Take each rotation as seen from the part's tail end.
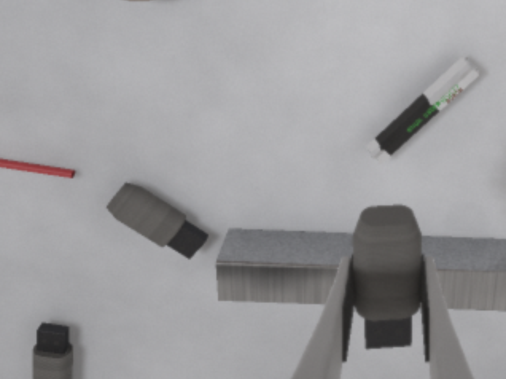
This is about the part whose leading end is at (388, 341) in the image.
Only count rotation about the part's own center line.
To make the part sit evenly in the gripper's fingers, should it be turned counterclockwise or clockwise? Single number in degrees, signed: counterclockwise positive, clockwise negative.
-4
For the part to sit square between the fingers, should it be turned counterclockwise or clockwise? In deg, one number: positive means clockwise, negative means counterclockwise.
4
